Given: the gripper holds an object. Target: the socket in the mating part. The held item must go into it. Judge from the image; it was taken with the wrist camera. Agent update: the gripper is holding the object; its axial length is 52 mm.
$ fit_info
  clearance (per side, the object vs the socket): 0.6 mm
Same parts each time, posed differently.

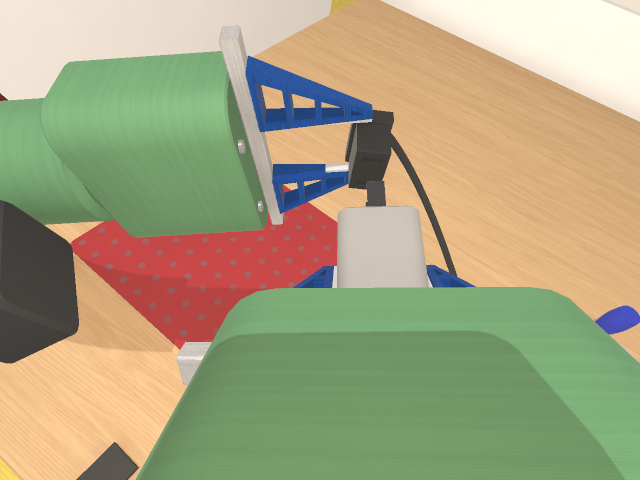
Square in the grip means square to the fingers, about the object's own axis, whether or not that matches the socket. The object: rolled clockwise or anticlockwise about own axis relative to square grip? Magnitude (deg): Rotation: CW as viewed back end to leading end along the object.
0 degrees
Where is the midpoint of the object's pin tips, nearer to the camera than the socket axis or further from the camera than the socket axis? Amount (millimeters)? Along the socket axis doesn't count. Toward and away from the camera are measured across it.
nearer, 0.3 mm
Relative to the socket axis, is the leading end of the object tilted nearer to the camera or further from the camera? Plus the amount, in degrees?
nearer, 4 degrees
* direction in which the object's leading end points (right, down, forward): [0.03, -0.87, 0.48]

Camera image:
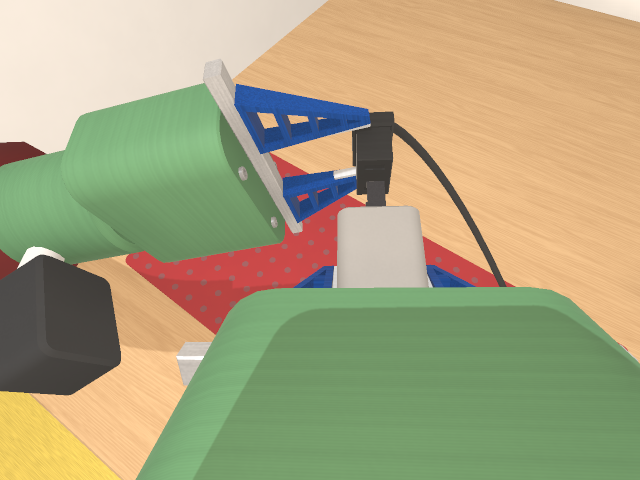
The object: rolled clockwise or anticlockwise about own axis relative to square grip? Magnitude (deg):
0 degrees
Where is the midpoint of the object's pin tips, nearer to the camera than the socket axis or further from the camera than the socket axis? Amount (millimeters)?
0.0 mm
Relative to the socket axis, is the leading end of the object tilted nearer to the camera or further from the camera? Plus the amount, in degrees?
0 degrees
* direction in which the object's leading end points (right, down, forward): [0.03, -0.87, 0.48]

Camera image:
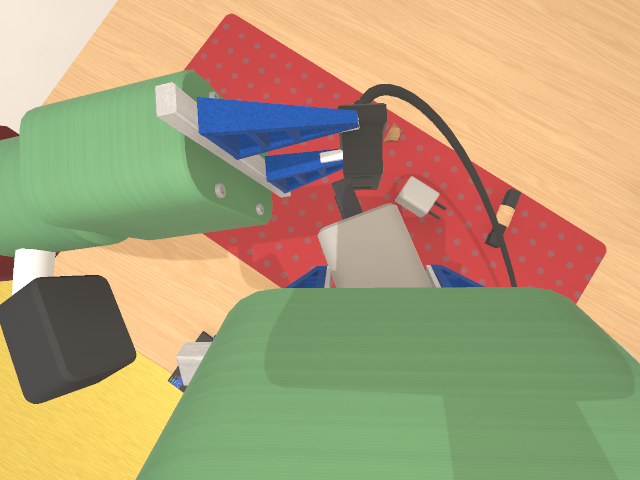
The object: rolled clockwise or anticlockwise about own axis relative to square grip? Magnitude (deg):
anticlockwise, 1 degree
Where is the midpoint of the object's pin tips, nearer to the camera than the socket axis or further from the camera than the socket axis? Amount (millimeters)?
nearer, 1.4 mm
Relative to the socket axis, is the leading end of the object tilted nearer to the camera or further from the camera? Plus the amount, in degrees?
further, 7 degrees
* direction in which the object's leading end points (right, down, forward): [-0.33, -0.91, 0.24]

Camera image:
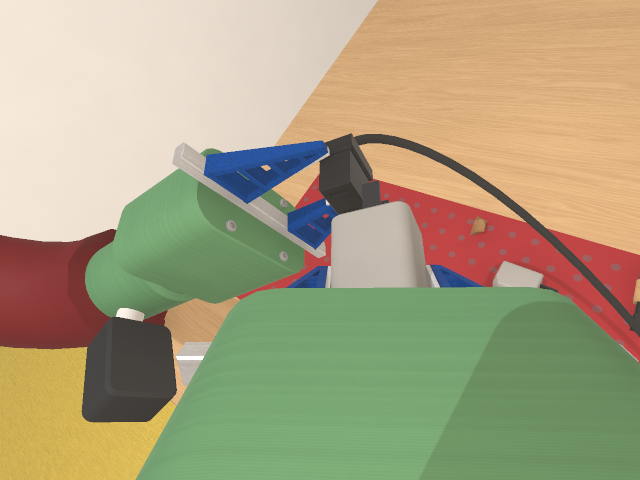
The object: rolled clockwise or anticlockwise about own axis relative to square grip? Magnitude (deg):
anticlockwise, 21 degrees
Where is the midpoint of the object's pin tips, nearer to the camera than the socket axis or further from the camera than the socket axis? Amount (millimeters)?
nearer, 6.2 mm
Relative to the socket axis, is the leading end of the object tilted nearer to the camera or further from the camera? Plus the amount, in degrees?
0 degrees
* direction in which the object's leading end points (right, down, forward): [0.03, -0.87, 0.48]

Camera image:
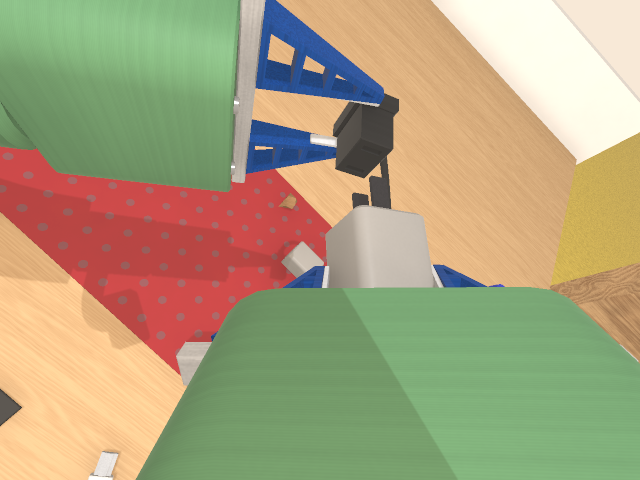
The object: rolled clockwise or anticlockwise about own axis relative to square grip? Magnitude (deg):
clockwise, 28 degrees
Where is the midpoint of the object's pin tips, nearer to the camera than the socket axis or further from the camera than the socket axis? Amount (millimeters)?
further, 1.8 mm
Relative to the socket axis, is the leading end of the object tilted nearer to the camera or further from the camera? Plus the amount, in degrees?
nearer, 4 degrees
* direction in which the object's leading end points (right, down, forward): [-0.05, -0.94, 0.34]

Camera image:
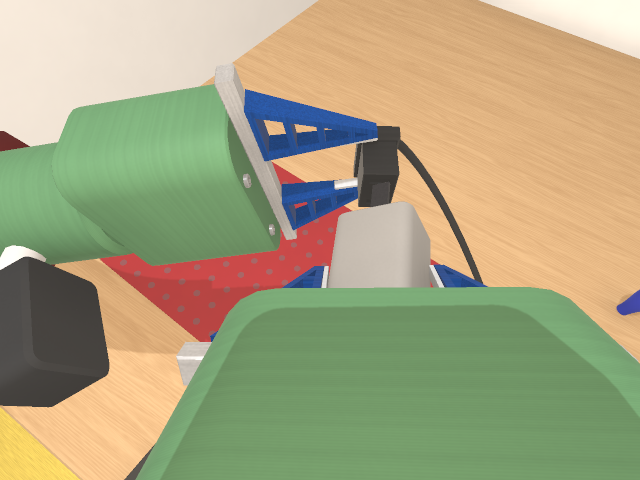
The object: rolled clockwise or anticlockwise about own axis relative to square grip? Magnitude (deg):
anticlockwise, 25 degrees
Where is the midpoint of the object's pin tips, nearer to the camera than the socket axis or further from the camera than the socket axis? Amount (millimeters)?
nearer, 1.2 mm
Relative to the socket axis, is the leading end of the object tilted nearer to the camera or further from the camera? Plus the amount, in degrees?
further, 3 degrees
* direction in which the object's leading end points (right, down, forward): [0.15, -0.85, 0.51]

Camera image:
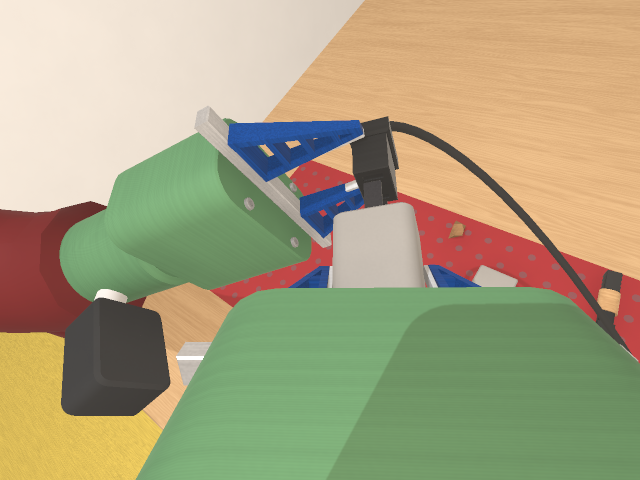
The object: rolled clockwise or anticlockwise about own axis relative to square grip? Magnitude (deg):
anticlockwise, 15 degrees
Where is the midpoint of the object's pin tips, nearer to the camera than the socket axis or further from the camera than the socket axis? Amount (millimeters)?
further, 0.3 mm
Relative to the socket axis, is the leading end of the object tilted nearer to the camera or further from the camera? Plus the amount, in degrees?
0 degrees
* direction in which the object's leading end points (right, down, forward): [0.02, -0.88, 0.48]

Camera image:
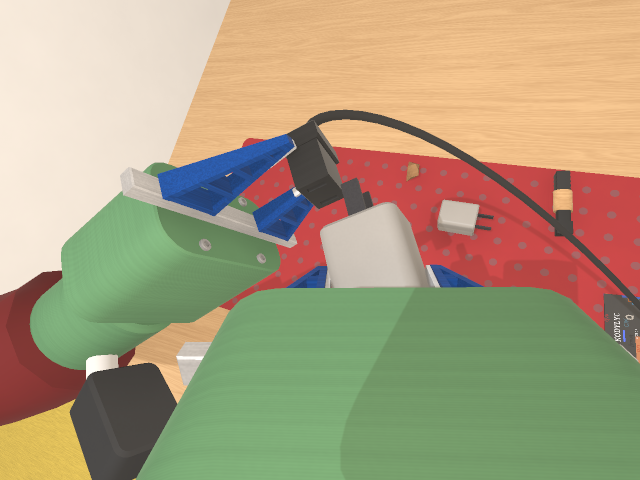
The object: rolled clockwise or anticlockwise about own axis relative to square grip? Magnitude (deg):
anticlockwise, 22 degrees
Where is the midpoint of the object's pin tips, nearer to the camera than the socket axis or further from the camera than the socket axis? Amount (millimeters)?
nearer, 3.1 mm
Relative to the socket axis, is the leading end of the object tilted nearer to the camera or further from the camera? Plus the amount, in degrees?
nearer, 1 degree
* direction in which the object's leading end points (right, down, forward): [-0.21, -0.92, 0.34]
